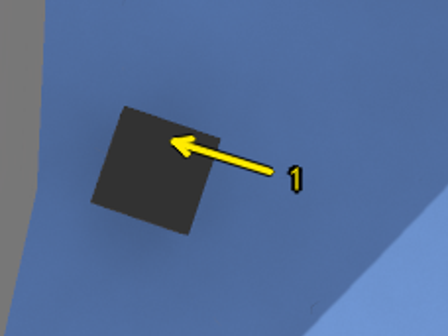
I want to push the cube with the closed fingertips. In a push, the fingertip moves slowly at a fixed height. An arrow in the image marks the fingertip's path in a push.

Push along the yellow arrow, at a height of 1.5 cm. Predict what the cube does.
It slides, and turns counterclockwise by about 50° (seen from above).
